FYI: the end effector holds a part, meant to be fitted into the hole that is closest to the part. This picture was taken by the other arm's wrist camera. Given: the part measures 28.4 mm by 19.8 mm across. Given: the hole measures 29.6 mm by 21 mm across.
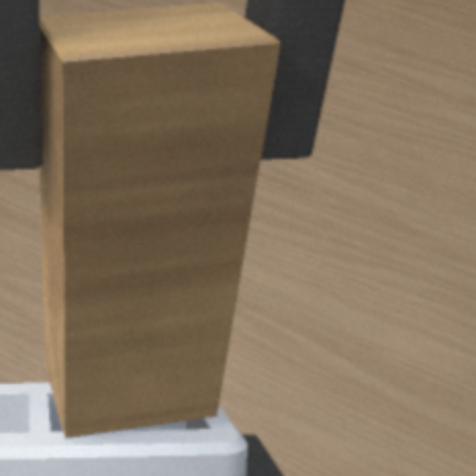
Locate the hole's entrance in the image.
[123, 409]
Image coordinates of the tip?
[126, 391]
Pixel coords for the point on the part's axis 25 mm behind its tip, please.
[133, 286]
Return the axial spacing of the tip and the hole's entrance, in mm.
5 mm
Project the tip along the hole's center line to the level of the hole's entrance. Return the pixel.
[126, 415]
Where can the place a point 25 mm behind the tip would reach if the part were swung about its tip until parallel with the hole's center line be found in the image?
[127, 263]
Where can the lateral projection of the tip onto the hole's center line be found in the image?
[123, 385]
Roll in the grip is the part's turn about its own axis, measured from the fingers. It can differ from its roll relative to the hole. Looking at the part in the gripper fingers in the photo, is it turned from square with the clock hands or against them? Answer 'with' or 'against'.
against
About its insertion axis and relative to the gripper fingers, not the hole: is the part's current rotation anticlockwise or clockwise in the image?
anticlockwise
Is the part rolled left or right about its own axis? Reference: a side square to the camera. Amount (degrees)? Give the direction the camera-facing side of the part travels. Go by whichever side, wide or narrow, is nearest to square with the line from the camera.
Right, 18°
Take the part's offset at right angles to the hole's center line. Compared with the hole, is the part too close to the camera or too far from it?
Too close
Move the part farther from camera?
Yes
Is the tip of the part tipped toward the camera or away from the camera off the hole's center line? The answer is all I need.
Away
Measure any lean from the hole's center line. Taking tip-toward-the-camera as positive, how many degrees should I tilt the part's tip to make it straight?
24 degrees
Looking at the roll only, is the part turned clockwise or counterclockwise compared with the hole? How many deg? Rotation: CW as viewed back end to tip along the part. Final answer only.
Counterclockwise, 8°
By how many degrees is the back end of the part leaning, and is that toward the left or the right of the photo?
2°, toward the right.
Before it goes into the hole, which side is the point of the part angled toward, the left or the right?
It's angled toward the left.
